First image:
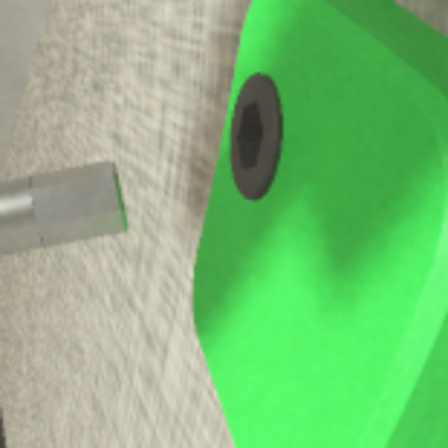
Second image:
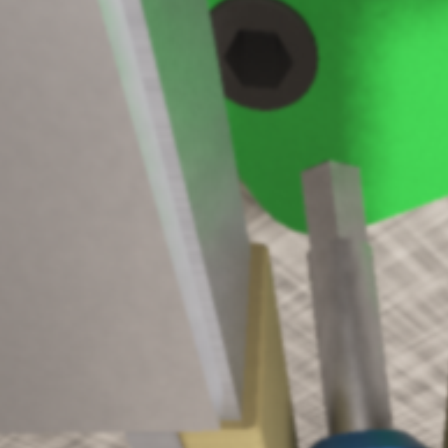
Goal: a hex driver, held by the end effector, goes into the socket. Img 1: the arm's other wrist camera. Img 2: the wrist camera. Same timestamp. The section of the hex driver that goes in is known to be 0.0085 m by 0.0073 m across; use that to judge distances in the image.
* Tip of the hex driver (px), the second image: [330, 174]
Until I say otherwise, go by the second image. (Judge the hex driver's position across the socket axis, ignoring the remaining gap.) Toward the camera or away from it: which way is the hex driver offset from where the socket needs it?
Away
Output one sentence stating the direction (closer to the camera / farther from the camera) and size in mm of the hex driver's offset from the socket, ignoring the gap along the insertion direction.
The hex driver is 2 mm farther from the camera.
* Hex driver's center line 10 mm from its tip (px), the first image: [37, 211]
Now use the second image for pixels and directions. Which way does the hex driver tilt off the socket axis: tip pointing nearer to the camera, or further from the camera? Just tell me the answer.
Nearer
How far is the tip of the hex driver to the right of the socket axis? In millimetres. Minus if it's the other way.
9
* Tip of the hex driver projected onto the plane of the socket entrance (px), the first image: [255, 208]
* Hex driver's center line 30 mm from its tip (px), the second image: [358, 408]
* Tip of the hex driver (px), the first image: [122, 195]
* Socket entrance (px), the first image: [249, 135]
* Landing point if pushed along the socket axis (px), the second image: [326, 80]
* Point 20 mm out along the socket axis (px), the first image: [89, 118]
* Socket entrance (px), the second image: [258, 60]
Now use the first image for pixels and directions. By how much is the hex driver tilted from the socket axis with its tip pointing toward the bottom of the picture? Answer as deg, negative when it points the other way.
-15.9
